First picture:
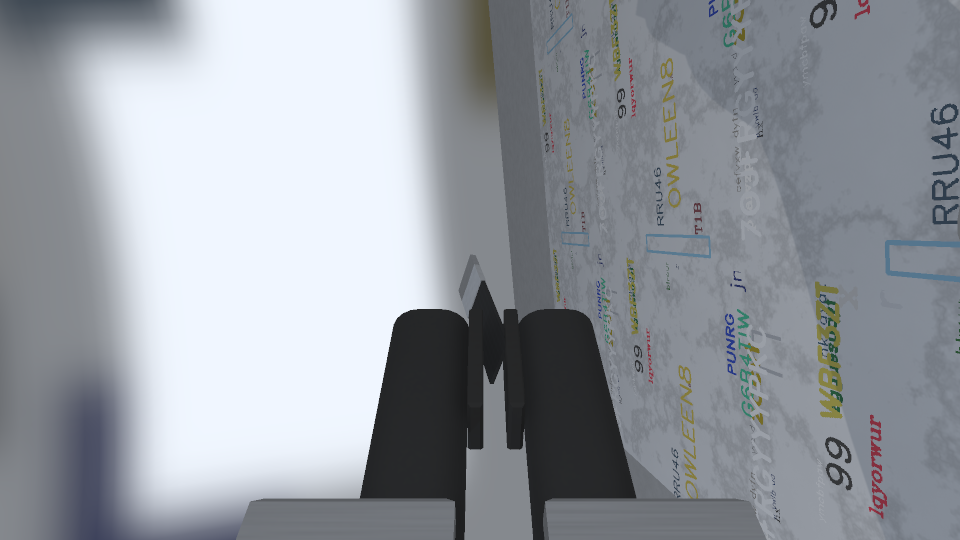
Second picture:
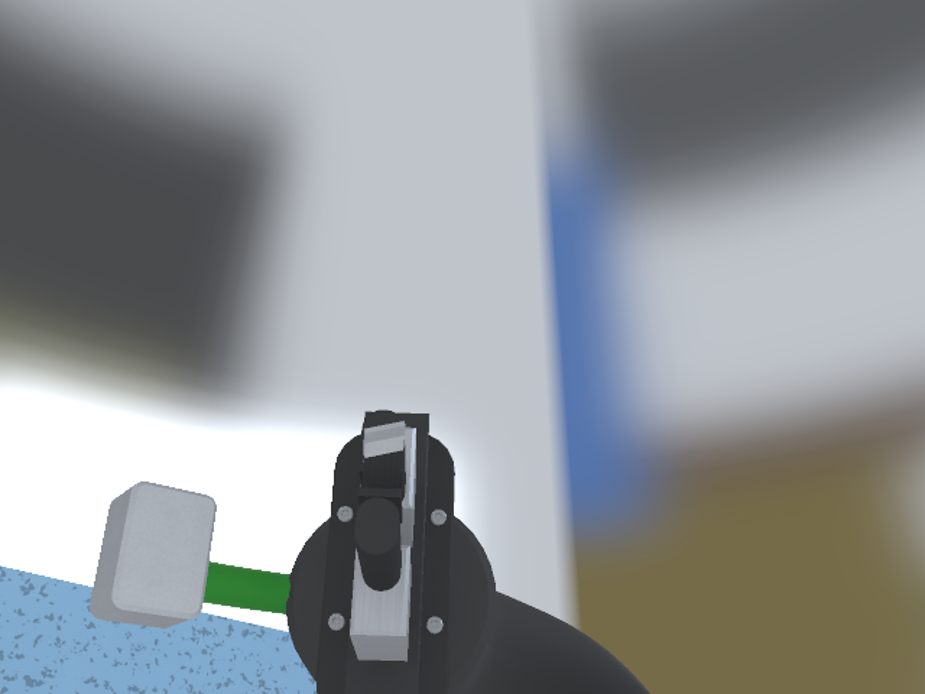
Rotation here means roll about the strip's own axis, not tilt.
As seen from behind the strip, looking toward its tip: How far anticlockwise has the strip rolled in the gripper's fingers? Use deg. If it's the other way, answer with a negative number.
-17
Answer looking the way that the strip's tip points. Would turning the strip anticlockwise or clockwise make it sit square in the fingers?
Anticlockwise
